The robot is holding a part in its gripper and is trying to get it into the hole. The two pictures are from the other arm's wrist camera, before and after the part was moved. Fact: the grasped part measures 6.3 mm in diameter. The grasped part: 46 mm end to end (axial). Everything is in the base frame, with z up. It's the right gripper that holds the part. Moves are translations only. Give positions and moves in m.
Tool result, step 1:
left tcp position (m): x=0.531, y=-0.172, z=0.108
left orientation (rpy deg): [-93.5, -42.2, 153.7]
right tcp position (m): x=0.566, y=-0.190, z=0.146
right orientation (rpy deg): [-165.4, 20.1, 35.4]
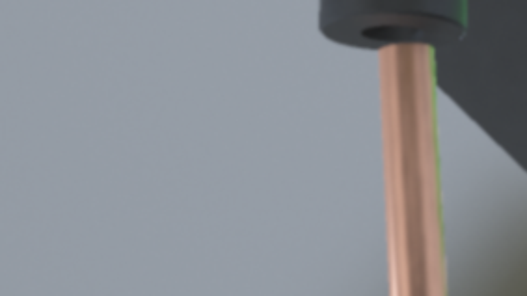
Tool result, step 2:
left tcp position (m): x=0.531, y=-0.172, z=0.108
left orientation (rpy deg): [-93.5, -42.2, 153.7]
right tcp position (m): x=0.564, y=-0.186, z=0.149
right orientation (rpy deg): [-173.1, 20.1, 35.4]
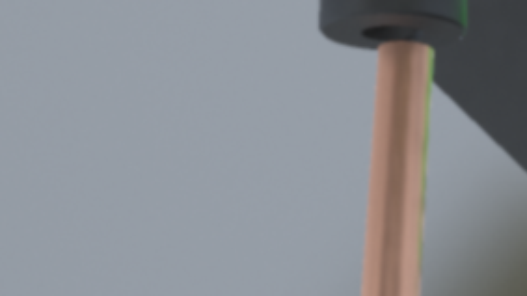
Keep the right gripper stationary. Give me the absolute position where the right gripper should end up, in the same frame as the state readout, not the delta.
x=0.564, y=-0.186, z=0.149
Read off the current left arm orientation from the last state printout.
[-93.5, -42.2, 153.7]
